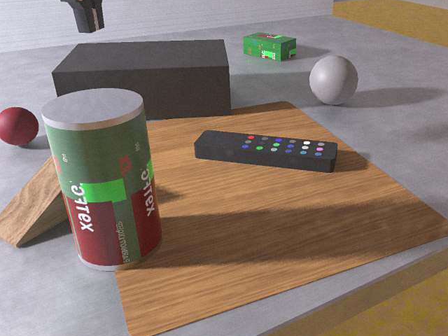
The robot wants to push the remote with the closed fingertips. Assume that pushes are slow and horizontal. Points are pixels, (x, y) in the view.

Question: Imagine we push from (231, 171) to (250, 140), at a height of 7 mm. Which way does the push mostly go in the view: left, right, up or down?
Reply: up

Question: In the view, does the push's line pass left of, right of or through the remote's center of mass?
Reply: Left of it

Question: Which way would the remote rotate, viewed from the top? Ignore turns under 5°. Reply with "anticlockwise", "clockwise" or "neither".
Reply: clockwise
